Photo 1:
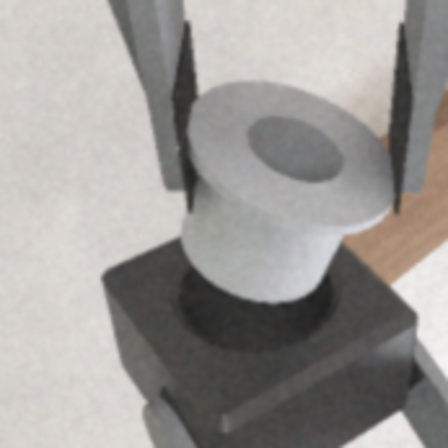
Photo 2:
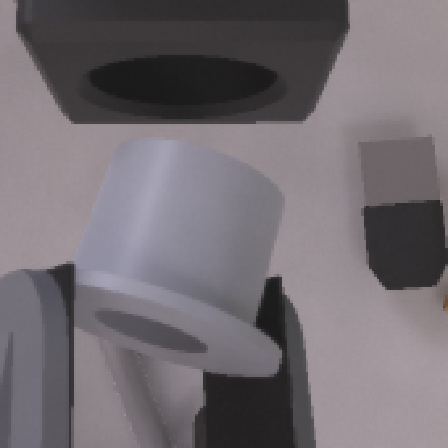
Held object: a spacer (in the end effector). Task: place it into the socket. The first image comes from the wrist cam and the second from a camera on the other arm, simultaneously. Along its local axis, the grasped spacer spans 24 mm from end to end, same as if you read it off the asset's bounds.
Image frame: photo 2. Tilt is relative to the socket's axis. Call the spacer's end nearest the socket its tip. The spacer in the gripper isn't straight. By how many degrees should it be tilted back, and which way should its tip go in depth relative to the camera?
10.1°, tip toward the camera
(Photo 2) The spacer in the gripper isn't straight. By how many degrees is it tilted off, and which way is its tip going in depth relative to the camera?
10.1°, tip away from the camera
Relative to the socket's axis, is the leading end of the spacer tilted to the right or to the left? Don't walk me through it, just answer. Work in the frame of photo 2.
right
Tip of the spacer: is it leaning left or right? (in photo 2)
Right.
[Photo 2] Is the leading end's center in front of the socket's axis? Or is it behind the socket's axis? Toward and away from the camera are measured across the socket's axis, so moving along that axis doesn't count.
in front
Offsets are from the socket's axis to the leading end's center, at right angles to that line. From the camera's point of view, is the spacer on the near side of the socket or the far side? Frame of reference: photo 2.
The near side.
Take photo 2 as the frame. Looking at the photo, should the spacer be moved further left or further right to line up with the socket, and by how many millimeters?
Further left, 2.6 mm
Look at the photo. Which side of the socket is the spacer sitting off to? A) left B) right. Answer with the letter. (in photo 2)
B
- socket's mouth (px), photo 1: (256, 284)
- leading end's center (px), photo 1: (254, 245)
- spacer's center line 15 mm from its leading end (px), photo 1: (279, 187)
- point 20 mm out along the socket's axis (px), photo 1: (252, 212)
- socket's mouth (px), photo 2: (182, 90)
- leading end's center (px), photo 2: (198, 181)
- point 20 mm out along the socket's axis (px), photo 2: (182, 209)
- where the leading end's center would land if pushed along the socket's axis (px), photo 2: (198, 82)
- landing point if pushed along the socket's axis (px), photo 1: (257, 302)
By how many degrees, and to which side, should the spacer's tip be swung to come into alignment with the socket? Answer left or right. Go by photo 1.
19.5 degrees, right
